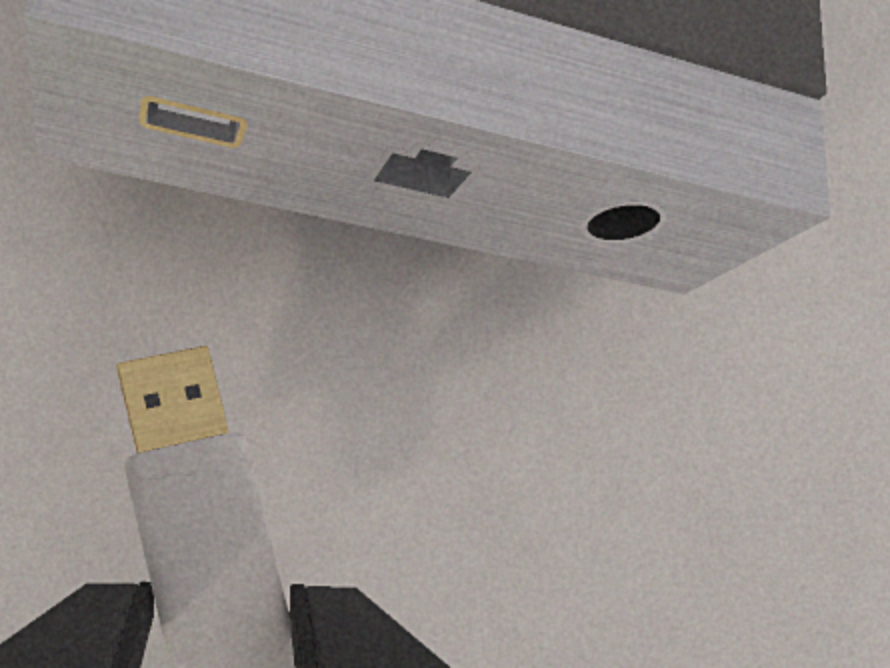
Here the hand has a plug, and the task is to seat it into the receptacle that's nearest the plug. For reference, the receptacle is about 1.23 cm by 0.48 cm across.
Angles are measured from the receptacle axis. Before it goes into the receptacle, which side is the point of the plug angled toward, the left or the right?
It's angled toward the left.
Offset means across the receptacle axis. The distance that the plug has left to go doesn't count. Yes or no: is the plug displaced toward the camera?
No
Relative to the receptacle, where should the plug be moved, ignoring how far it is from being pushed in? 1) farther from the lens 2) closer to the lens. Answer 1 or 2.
2
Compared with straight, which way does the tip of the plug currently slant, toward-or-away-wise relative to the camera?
Toward the camera
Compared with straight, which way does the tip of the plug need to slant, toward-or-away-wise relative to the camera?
Away from the camera
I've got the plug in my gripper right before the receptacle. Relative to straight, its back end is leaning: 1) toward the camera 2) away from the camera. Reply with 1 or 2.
2
